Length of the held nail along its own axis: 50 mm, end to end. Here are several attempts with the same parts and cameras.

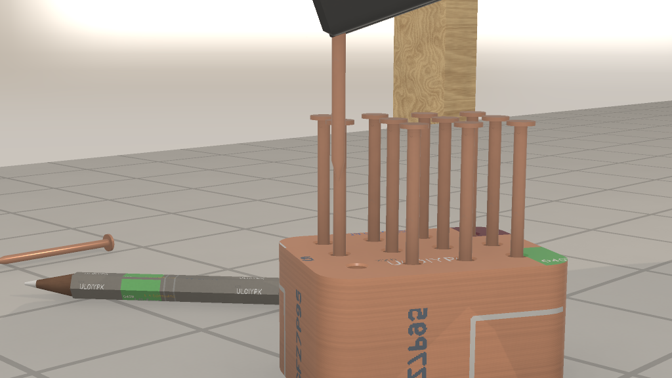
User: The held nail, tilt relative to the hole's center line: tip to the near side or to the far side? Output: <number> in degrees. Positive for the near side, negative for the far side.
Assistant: +1.0
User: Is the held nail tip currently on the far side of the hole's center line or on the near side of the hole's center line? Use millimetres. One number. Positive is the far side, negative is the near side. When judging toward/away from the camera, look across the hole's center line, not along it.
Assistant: -1.2
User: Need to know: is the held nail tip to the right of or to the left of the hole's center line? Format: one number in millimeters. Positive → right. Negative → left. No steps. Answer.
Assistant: -4.5
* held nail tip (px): (338, 181)

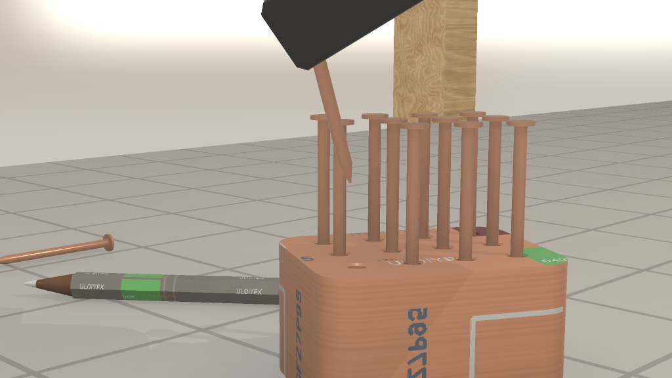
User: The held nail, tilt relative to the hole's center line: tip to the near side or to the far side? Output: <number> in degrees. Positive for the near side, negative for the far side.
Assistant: -15.4
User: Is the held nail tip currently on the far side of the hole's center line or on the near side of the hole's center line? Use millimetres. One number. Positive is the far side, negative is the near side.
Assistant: +0.2
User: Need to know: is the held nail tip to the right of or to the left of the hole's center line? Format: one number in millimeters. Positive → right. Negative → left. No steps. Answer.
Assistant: -1.7
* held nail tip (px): (350, 182)

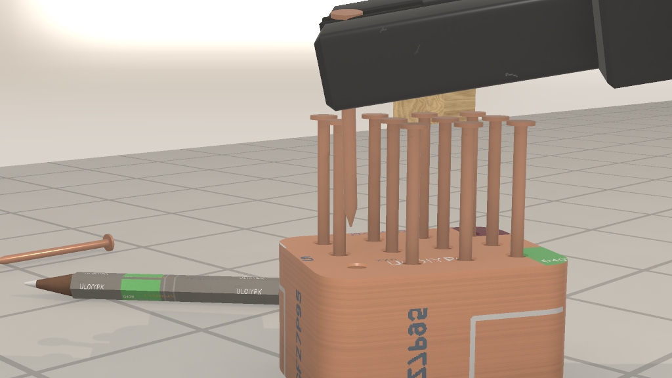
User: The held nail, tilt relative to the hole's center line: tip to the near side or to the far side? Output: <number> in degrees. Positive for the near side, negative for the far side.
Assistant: -11.9
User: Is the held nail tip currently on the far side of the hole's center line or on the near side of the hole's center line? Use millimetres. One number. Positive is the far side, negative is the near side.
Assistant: +0.6
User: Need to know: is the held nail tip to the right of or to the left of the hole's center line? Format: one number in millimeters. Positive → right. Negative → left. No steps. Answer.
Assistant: -1.5
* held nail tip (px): (350, 226)

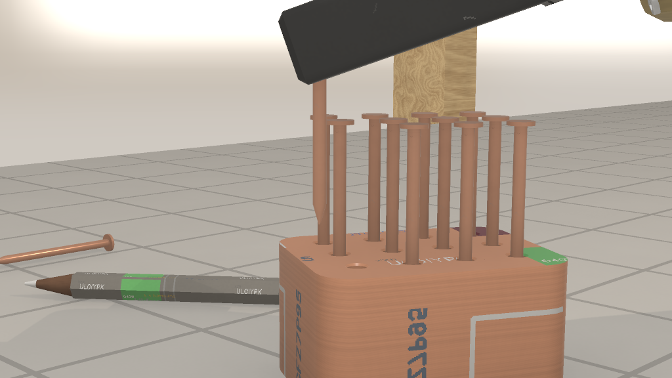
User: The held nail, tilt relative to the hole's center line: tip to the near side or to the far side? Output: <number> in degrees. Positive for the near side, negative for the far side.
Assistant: 0.0
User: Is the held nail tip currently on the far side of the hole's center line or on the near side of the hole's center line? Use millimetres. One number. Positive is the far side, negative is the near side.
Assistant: +0.4
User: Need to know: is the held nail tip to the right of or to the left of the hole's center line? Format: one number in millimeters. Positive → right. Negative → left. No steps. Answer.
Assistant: -8.8
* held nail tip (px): (319, 224)
